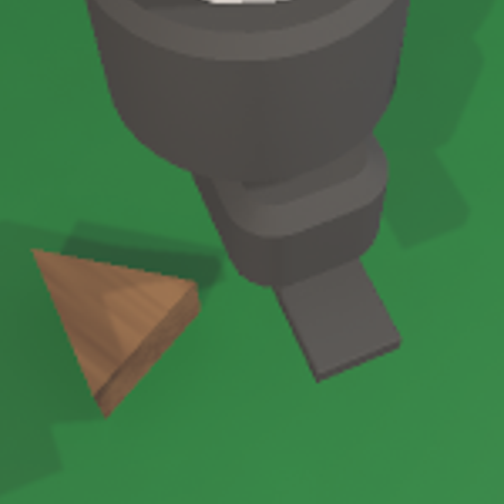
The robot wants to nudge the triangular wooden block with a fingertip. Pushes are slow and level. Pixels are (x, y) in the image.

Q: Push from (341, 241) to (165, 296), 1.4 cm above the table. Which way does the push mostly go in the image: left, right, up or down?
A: left

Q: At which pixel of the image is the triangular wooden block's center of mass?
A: (111, 320)

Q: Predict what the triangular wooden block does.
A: It slides along with almost no turn.
